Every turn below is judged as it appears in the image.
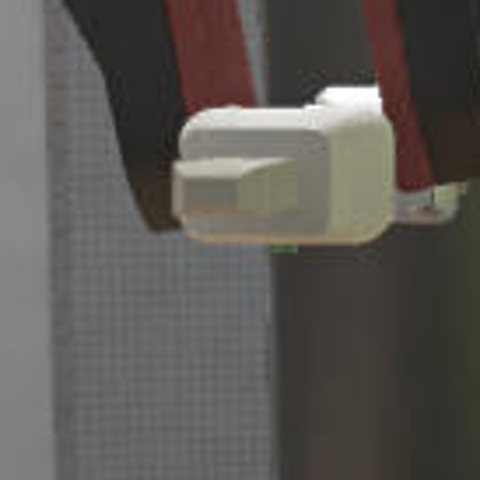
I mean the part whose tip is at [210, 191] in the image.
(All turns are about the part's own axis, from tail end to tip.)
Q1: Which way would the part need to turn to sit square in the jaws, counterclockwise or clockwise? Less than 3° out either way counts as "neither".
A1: Counterclockwise
